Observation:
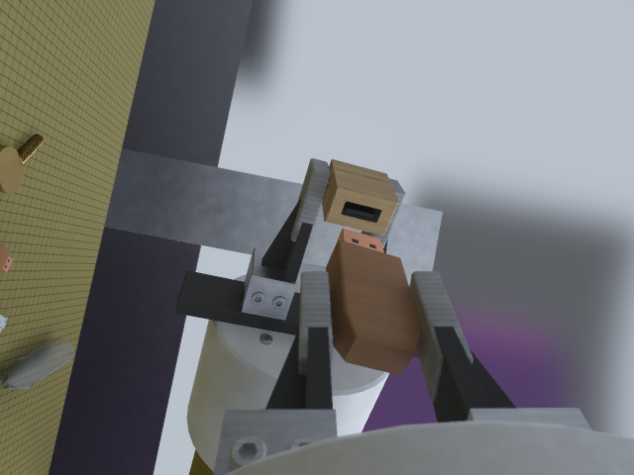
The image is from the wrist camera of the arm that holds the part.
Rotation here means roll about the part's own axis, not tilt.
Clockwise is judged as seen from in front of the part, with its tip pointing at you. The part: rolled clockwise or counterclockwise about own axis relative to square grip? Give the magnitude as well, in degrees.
19° counterclockwise
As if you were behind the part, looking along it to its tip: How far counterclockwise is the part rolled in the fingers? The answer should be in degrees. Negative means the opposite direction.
-19
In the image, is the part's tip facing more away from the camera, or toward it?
Away
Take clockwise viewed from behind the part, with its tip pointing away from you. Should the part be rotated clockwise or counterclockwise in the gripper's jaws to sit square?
Counterclockwise
